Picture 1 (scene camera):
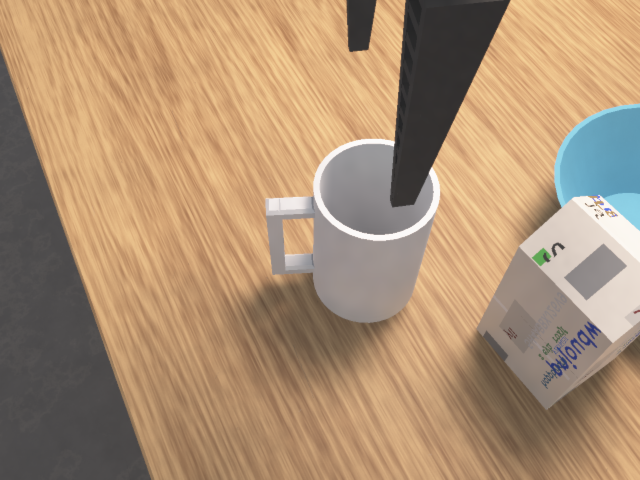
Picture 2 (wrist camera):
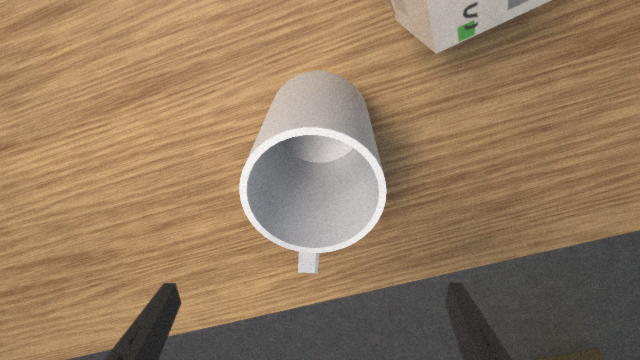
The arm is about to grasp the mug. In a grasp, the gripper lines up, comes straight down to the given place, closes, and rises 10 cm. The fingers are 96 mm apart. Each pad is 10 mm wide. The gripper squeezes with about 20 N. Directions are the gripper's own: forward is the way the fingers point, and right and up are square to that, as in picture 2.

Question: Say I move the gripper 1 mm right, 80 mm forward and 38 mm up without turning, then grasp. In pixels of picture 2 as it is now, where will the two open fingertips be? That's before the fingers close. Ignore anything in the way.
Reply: (220, 116) and (415, 112)

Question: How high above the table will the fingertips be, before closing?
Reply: 82 mm

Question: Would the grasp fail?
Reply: Yes

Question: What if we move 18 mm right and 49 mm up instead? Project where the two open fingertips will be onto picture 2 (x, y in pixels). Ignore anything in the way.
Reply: (202, 174) and (532, 170)

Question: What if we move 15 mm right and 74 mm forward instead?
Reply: (255, 188) and (438, 186)

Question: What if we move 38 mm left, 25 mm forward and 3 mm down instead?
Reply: (114, 252) and (339, 251)

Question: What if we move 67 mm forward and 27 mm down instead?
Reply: (231, 238) and (407, 237)

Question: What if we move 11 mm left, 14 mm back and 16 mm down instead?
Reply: (143, 354) and (418, 356)

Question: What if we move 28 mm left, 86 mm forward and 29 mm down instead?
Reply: (194, 220) and (354, 219)

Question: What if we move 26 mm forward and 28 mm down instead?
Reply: (211, 295) and (423, 295)

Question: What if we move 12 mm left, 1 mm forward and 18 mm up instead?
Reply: (134, 254) and (418, 253)
